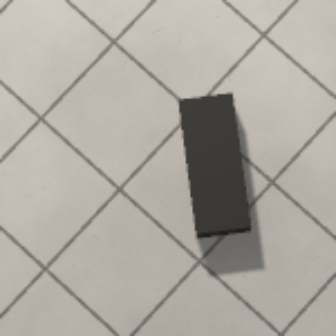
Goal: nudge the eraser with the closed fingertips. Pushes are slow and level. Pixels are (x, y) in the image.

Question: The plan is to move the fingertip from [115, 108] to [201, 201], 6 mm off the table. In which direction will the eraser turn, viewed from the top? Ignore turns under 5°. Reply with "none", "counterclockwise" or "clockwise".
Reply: counterclockwise
